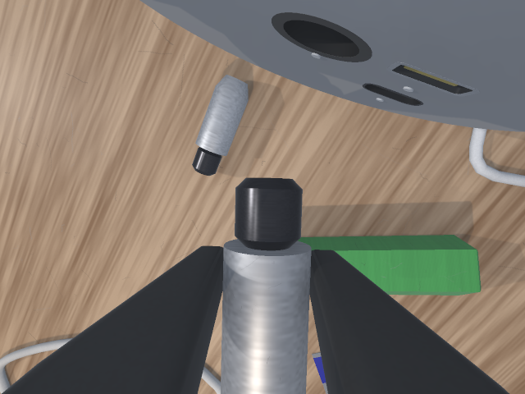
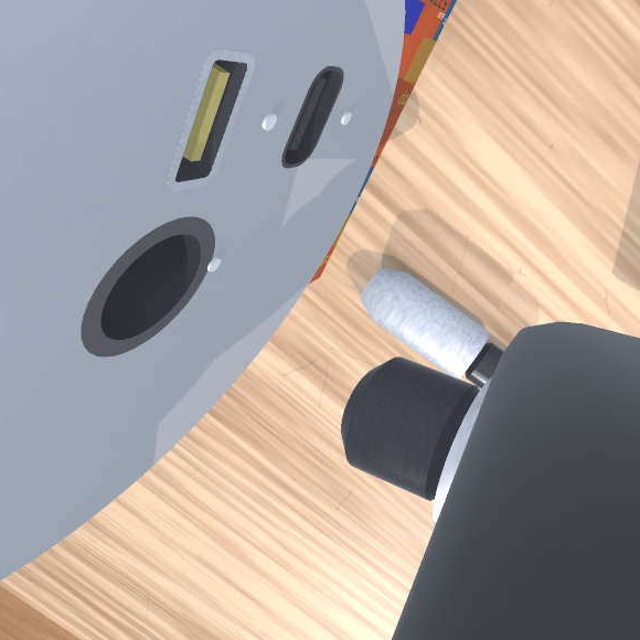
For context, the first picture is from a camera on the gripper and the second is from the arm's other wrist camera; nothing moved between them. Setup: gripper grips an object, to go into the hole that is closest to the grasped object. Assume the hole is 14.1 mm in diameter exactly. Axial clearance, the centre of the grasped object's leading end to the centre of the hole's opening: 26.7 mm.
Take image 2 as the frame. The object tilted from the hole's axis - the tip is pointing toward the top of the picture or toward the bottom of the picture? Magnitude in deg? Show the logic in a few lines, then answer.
Tip at (365, 405)
10 mm back along its center line: (439, 436)
If it were straight, that would be at (436, 449)
The difference has a component of 12.4 px toward the top of the picture
At about 8.69 px/mm, that's 12.4 / 8.69 = 1.4 mm
Its tail end leans asin(1.4 / 10) = 8° that way, so its tip points toward the bottom of the picture
=> Down, 8 deg

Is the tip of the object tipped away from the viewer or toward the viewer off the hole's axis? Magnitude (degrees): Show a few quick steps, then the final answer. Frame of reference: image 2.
If it were straight, the object would be seen about 87° from end-on
It's seen about 66° from end-on
Its tail end leans 87 - 66 = 21° toward the viewer, so its tip points away from the viewer
=> Away, 21 deg

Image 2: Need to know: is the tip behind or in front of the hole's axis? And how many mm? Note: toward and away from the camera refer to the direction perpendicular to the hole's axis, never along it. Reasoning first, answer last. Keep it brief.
Image 2: tip at (365, 405), hole at (155, 287)
Image 1: tip at (269, 178), hole at (320, 40)
Let g be the gap along the axis, d the offset away from image 2's camera, and s the offset downward in image 2
s ≈ -1.2 mm
In image 2 it looks 24.8 mm out along the axis: 0.91 g + 0.42 d = 24.8
In image 1 it looks 0.1 mm across the axis (right is positive): -0.6 d - 0.8 s = 0.1
Solving: g = 26.6 mm, d = 1.4 mm
=> Behind, 1.4 mm

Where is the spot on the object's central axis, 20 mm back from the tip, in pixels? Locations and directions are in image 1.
(266, 273)

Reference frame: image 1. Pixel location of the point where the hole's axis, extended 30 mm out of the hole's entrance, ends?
(262, 194)

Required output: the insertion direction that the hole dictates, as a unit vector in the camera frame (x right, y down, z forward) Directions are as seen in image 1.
[0.34, -0.90, -0.26]

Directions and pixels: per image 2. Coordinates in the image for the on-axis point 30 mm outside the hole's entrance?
(382, 428)

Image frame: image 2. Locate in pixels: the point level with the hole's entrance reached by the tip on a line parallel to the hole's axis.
(167, 282)

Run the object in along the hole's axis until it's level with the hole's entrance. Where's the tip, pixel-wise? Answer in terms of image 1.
(320, 43)

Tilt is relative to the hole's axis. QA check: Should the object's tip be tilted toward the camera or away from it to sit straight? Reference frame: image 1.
The tip should be tilted 12° toward the camera.

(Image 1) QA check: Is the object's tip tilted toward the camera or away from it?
The tip is tilted 12° away from the camera.
